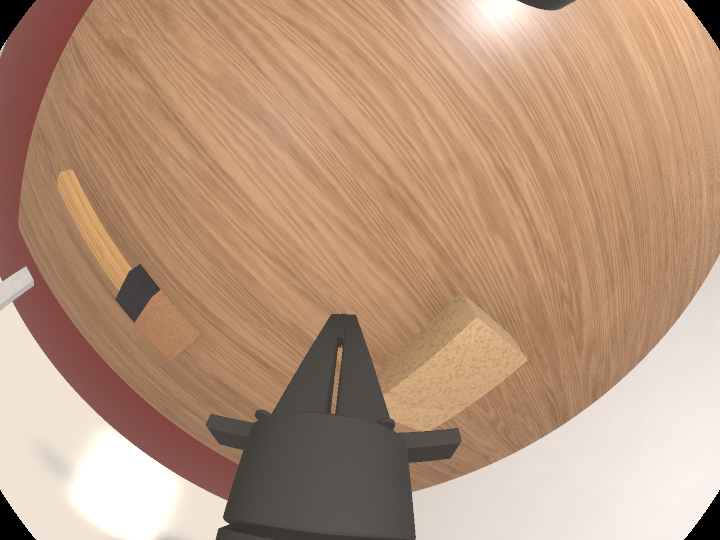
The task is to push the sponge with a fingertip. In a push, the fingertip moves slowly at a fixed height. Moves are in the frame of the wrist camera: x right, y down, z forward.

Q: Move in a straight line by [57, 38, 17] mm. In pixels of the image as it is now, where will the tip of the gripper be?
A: [432, 369]

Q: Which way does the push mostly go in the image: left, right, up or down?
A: right

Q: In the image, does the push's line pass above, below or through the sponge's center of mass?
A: Through it

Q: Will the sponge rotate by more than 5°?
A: No.
